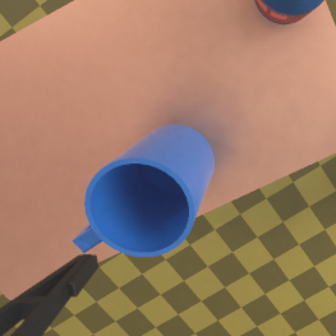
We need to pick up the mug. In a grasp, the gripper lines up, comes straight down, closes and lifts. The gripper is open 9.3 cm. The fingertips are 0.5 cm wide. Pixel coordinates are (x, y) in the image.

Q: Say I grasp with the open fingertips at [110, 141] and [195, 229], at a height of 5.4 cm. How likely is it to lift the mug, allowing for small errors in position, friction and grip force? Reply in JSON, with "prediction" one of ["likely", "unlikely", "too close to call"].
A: {"prediction": "likely"}
